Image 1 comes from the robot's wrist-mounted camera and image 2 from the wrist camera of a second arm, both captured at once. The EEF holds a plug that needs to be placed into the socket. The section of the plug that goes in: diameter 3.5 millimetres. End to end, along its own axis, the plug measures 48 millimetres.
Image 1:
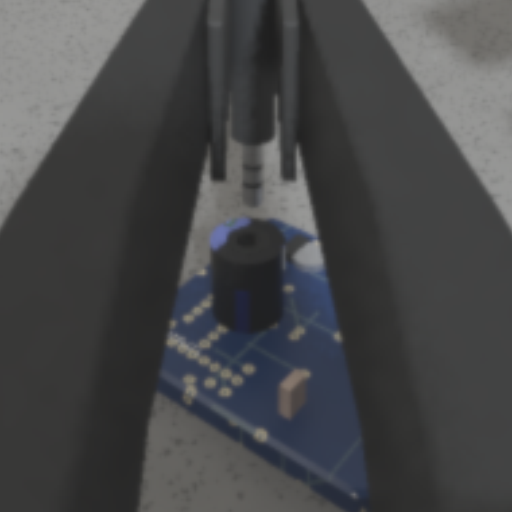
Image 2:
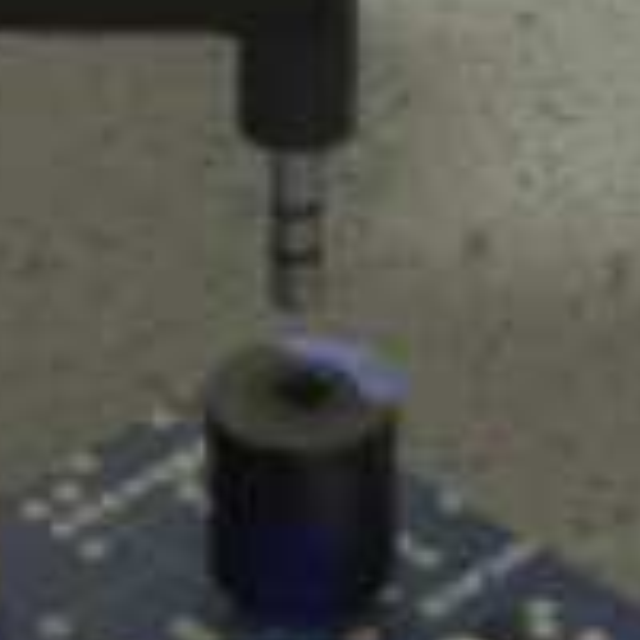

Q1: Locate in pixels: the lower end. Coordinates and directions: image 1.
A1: [252, 204]
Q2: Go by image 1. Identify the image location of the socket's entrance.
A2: [247, 239]
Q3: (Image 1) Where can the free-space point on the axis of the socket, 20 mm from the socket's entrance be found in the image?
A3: [247, 141]
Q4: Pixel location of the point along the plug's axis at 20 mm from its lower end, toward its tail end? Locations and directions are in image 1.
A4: [252, 102]
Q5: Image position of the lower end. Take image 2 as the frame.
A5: [295, 304]
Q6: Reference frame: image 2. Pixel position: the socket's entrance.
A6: [302, 392]
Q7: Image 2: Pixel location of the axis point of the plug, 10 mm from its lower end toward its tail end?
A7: [296, 176]
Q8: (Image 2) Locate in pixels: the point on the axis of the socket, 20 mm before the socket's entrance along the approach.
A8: [303, 140]
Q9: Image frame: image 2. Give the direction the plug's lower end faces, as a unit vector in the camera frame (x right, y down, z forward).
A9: [0.05, 0.78, 0.62]
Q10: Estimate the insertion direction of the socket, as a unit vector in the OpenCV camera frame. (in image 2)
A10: [0.05, 0.78, 0.62]
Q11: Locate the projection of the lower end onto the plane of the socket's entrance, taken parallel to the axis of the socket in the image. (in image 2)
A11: [295, 399]
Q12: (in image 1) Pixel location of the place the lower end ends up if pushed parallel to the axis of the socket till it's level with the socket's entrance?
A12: [252, 241]
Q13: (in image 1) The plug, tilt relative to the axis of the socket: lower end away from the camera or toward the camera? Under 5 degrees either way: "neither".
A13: neither
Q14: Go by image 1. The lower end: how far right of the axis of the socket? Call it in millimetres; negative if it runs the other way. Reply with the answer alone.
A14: 0.9
